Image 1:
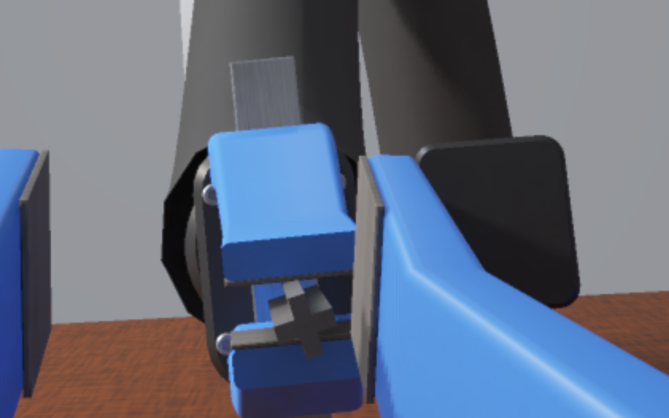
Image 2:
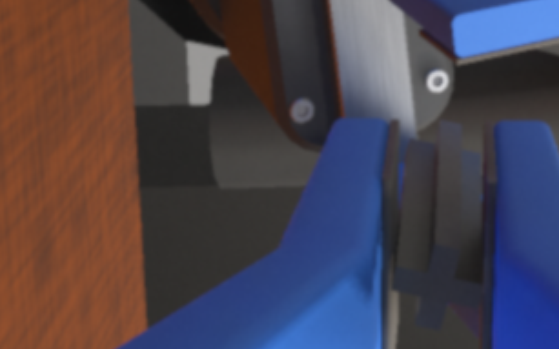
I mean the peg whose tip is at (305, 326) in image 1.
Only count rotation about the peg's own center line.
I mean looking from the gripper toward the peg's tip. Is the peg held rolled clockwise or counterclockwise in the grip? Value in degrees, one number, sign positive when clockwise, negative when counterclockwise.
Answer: +12.1
